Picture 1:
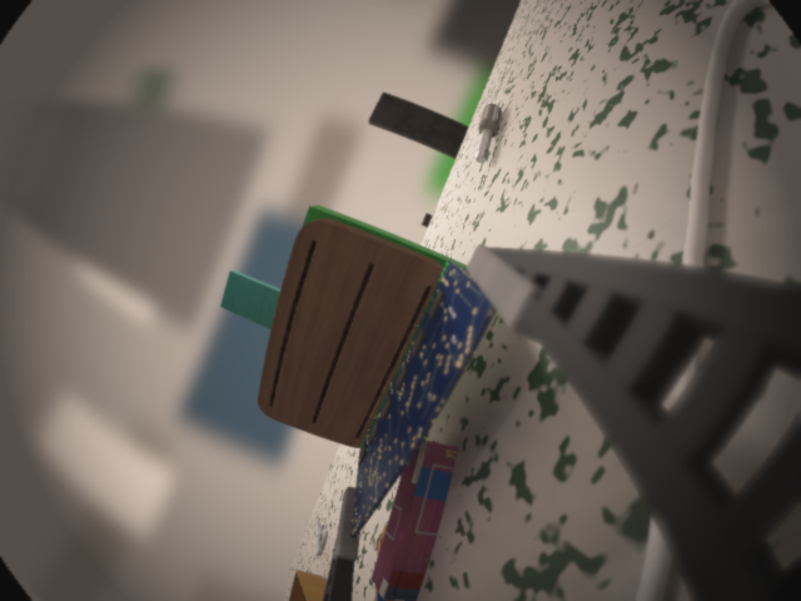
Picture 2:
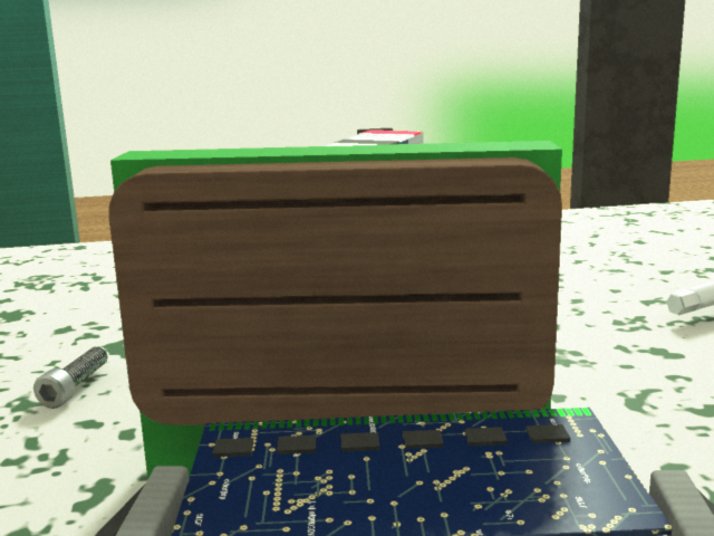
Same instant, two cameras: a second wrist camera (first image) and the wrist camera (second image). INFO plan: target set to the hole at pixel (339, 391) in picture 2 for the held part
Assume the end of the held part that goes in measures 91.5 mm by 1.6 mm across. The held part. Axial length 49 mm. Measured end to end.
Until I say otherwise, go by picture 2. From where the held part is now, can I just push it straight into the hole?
Not yet. Swing the held part's tail end 3.6° left, pivoting on its leading end. Shift the held part 15 mm left and 1 mm away from the camera. Then guide it straight in.
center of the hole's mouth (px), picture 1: [387, 375]
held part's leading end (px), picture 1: [399, 369]
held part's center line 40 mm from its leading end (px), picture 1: [404, 440]
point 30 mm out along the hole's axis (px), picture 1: [385, 420]
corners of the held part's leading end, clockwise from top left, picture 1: [445, 265], [449, 266], [364, 444], [361, 443]
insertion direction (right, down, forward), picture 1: [-0.01, -0.34, 0.94]
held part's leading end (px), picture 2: [398, 417]
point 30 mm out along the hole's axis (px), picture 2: [332, 449]
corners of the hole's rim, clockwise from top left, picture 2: [169, 390], [510, 385], [510, 392], [170, 397]
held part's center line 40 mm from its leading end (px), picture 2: [416, 515]
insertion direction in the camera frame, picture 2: [0.03, -0.29, 0.96]
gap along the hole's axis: 16 mm
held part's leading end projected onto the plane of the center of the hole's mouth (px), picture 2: [397, 388]
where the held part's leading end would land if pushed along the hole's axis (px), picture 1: [399, 349]
